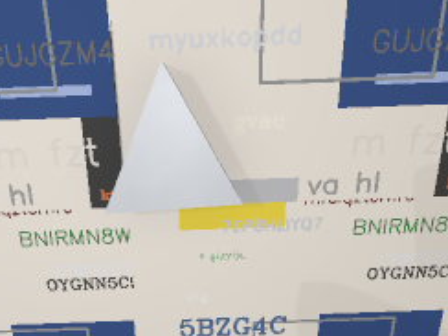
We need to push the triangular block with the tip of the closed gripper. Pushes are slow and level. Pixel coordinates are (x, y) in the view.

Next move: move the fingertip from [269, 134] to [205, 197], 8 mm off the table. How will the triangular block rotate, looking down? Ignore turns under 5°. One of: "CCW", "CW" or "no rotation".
CW
